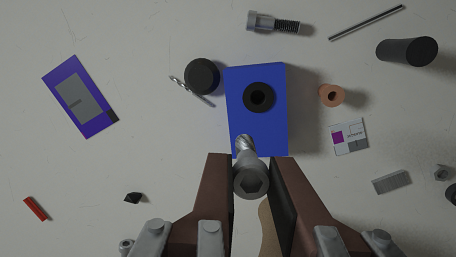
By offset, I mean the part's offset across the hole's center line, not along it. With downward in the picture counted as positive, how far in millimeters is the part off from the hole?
+11.5 mm

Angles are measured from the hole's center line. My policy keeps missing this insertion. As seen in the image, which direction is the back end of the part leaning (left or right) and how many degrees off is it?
Right, 6.6 degrees

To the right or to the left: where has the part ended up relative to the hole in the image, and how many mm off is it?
To the left, 8.2 mm

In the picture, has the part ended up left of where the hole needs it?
Yes

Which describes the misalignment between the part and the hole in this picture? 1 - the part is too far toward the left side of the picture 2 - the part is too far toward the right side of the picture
1
